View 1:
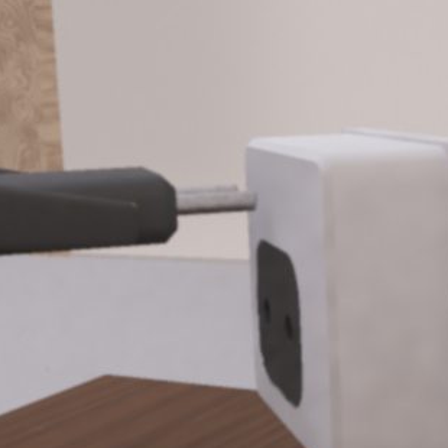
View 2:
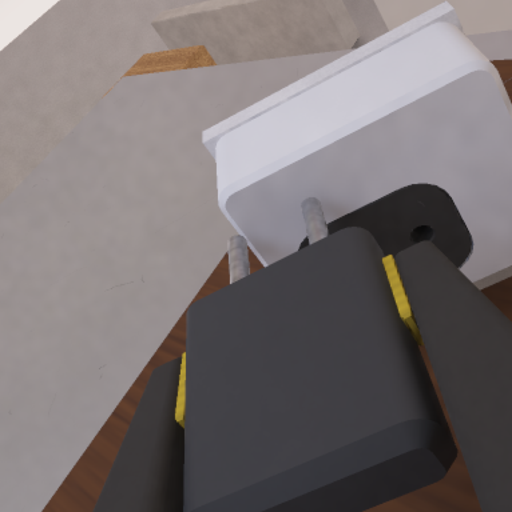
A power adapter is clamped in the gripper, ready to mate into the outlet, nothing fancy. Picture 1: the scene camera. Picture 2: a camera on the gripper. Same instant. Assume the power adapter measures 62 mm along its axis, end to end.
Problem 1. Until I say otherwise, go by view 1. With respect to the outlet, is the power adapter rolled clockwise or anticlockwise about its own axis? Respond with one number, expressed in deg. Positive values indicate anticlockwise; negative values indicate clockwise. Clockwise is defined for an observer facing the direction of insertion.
+1

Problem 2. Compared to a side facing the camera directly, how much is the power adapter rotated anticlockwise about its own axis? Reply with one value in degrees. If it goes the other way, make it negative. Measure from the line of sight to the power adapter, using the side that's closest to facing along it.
-5

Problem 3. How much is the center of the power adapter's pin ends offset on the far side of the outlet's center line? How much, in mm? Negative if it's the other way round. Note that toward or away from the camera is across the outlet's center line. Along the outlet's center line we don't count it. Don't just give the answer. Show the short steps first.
View 1: leading end at (246, 197), outlet at (277, 320)
View 2: leading end at (273, 222), outlet at (386, 252)
Let g be the gap along the axis, d the offset away from view 1's camera, and s the offset downward in view 1
s ≈ -26.5 mm
In view 1 it looks 4.3 mm out along the axis: 0.98 g + 0.22 d + 0.01 s = 4.3
In view 2 it looks -21.1 mm across the axis (right is positive): -0.95 d + 0.3 s = -21.1
Solving: g = 1.6 mm, d = 13.8 mm
Final answer: +13.8

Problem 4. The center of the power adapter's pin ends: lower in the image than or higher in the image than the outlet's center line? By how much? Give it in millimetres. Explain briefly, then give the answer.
Leading end at (246, 197), outlet at (277, 320)
Gap along the axis ≈ 1.6 mm
Pushed straight in, it lands at (253, 196)
Its miss has a component of 125.5 px toward the top of the picture
Scale that way ≈ 4.74 px/mm
Offset = 125.5 / 4.74 = 26.5 mm
Final answer: Higher, 26.5 mm
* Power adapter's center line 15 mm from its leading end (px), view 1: (177, 201)
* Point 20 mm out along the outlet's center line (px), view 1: (180, 329)
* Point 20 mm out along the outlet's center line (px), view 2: (410, 317)
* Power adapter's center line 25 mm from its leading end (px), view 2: (287, 306)
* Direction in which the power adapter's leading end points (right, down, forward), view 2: [-0.07, -0.48, 0.88]
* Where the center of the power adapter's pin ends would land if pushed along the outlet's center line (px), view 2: (272, 218)

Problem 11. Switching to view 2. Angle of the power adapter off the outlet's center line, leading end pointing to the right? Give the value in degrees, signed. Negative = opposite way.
0

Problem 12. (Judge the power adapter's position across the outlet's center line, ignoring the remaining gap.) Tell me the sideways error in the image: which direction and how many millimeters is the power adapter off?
Left, 23.1 mm

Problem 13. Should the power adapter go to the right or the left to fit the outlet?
It should go to the right.
